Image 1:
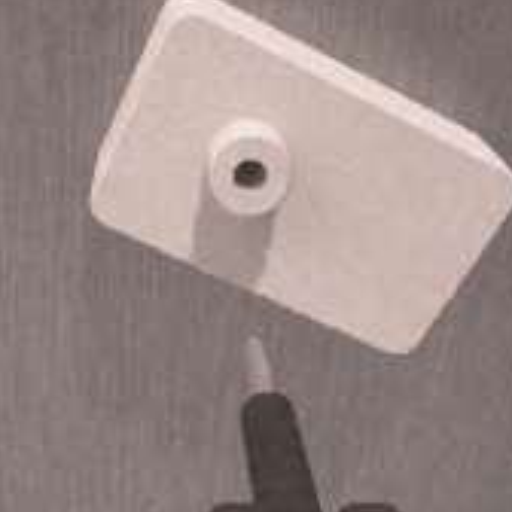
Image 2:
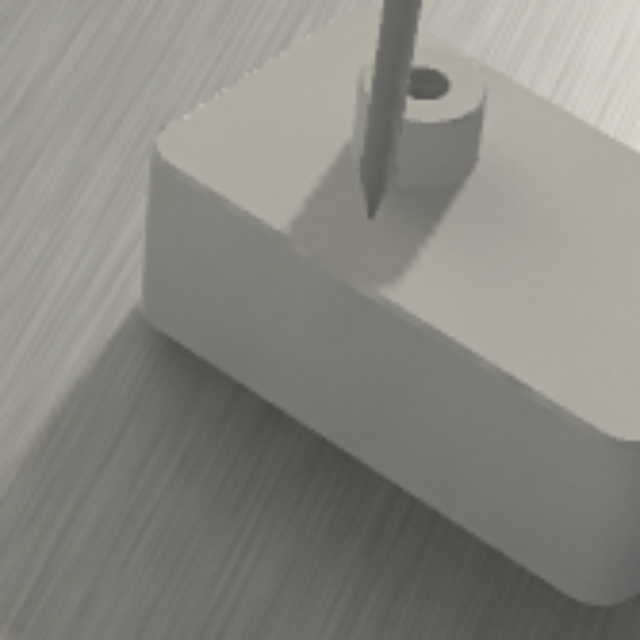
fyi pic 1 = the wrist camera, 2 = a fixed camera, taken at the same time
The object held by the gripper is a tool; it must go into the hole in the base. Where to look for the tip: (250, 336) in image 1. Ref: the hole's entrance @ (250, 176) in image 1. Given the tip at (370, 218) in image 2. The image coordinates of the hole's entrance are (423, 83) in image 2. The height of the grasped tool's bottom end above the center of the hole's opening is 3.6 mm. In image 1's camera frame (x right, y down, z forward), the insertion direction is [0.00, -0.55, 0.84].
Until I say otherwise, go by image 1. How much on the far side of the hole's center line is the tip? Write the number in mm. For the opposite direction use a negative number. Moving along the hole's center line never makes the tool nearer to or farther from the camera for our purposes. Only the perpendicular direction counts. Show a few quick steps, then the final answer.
Image 1: tip at (250, 336), hole at (250, 176)
Image 2: tip at (370, 218), hole at (423, 83)
Let g be the gap along the axis, d the offset away from image 1's camera, and s the offset to the right in image 1
s ≈ -5.6 mm
In image 1 it looks 29.1 mm out along the axis: 0.32 g + 0.95 d + 0.05 s = 29.1
In image 2 it looks -15.3 mm out along the axis: 0.8 g - 0.6 d + 0.04 s = -15.3
Solving: g = 3.5 mm, d = 29.8 mm
Final answer: 29.8
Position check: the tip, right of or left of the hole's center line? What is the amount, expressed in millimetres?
left, 5.6 mm
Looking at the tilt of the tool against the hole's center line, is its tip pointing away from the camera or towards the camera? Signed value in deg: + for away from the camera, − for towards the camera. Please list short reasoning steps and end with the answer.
If it were straight, the tool would be seen about 27° from end-on
It's seen about 24° from end-on
Its back end leans 27 - 24 = 3° towards the camera, so its tip points away from the camera
Final answer: 3
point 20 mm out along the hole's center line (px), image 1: (259, 215)
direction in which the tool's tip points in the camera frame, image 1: [-0.01, -0.49, 0.87]
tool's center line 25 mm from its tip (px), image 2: (399, 25)
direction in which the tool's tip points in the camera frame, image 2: [-0.07, 0.72, 0.69]
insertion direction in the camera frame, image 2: [-0.04, 0.68, 0.73]
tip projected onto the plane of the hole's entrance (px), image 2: (367, 243)
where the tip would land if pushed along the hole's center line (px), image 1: (249, 328)
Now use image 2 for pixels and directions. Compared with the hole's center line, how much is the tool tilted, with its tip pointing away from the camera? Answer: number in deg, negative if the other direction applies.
-4
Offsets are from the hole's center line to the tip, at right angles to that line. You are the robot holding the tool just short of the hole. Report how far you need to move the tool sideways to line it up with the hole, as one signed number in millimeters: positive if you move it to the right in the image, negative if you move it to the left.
+4.0 mm
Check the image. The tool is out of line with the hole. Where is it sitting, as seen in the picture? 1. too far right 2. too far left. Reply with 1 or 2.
2
